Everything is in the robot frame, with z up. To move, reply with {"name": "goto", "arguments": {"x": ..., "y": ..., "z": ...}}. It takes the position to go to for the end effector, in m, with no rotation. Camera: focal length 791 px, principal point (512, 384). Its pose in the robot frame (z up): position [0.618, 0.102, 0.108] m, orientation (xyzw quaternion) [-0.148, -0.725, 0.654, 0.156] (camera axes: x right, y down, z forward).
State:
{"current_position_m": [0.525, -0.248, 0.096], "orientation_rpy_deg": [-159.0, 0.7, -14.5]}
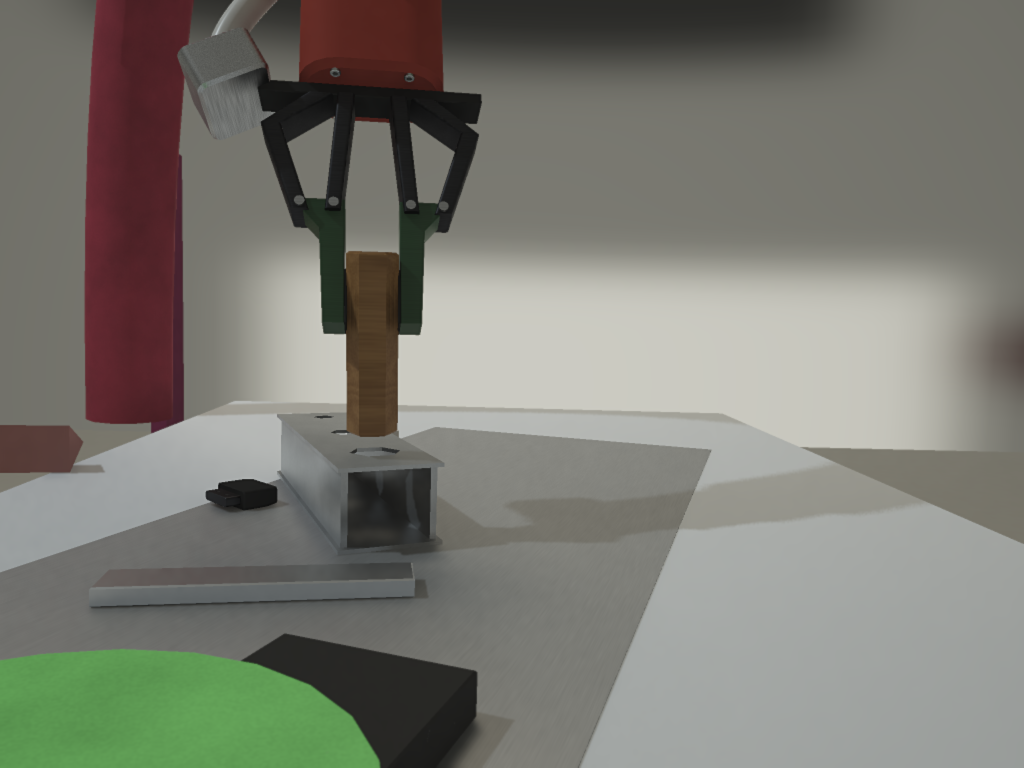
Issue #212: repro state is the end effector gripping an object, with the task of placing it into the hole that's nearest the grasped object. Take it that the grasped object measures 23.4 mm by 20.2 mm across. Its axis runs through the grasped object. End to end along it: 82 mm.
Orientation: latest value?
[-159.0, 0.7, -14.5]
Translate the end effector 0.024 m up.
{"name": "goto", "arguments": {"x": 0.525, "y": -0.248, "z": 0.120}}
